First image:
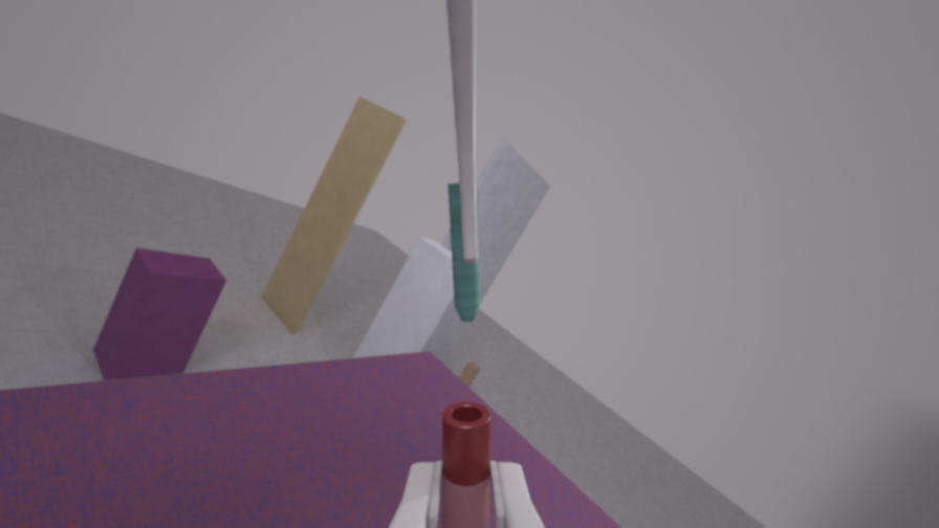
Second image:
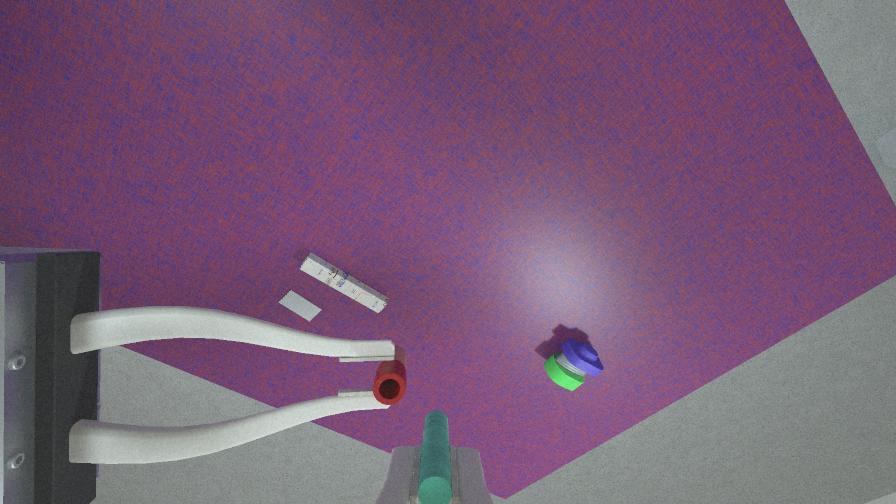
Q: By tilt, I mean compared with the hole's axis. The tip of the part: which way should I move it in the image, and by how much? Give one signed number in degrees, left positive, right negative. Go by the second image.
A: 5.1°
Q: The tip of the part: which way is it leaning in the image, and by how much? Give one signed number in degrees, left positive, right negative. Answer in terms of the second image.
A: -5.1°
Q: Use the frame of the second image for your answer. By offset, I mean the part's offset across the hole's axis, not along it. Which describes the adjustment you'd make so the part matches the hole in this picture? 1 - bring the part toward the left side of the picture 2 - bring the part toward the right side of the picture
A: 1
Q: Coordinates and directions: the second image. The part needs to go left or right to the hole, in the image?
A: Left
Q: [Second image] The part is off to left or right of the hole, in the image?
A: Right
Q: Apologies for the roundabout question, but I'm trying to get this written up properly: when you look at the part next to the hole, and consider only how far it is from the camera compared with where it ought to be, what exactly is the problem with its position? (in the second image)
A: It's too far from the camera
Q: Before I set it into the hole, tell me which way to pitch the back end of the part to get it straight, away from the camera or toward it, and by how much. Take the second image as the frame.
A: Away from the camera by 3.5°
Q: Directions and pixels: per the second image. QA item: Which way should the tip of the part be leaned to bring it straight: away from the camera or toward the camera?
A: The tip should be leaned 3.5° toward the camera.
